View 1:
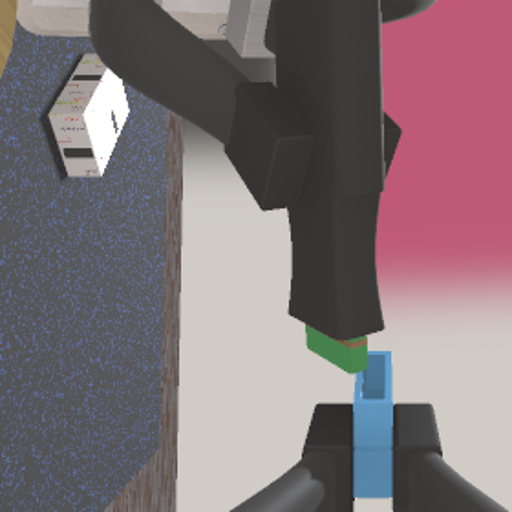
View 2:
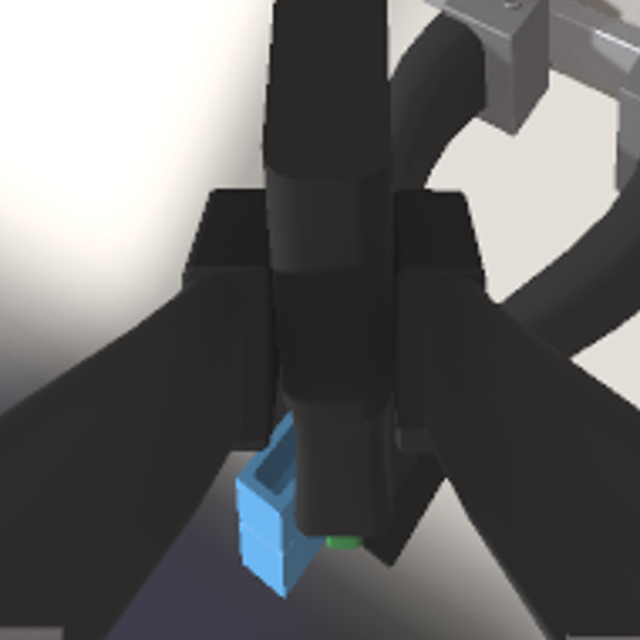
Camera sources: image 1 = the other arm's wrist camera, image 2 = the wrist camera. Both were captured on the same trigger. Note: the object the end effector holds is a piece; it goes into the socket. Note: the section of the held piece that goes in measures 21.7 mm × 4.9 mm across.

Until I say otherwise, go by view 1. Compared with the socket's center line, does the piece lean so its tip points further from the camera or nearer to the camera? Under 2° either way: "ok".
nearer
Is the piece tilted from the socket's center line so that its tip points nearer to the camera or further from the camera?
nearer
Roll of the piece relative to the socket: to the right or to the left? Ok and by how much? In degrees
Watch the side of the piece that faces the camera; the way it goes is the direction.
36° right
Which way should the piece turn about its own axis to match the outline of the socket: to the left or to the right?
left
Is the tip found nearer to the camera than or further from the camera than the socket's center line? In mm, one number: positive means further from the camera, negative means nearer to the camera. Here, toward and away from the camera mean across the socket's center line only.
+4
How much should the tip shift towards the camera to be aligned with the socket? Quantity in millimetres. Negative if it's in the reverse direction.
+4
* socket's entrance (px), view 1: (373, 375)
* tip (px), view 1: (335, 358)
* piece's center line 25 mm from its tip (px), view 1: (332, 258)
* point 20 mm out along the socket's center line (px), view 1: (373, 296)
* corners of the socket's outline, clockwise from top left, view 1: (364, 354), (384, 354), (385, 399), (361, 399)
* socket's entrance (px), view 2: (310, 428)
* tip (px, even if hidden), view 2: (345, 471)
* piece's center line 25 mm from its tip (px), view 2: (341, 376)
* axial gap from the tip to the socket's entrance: 3 mm
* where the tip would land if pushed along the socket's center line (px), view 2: (345, 482)
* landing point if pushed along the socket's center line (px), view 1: (335, 368)
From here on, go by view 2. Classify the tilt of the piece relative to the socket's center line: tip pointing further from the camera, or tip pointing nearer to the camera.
further
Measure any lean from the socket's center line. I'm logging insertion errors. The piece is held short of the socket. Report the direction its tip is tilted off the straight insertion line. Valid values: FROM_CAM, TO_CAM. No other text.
FROM_CAM
